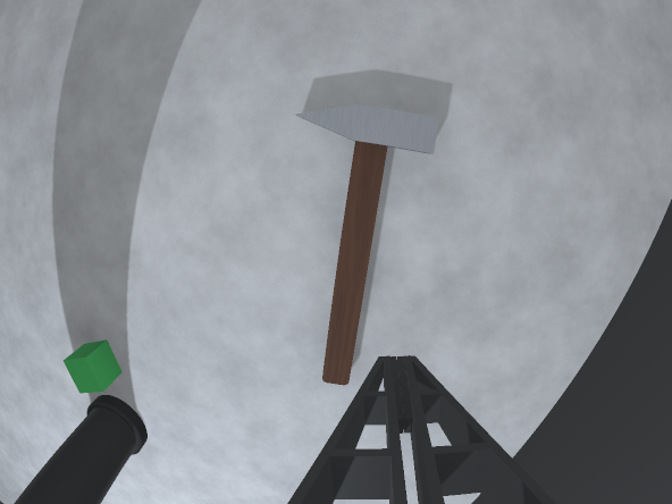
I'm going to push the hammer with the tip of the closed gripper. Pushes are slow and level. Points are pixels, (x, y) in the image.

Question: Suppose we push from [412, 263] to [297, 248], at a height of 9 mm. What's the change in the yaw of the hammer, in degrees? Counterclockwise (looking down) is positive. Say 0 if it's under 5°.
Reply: -35
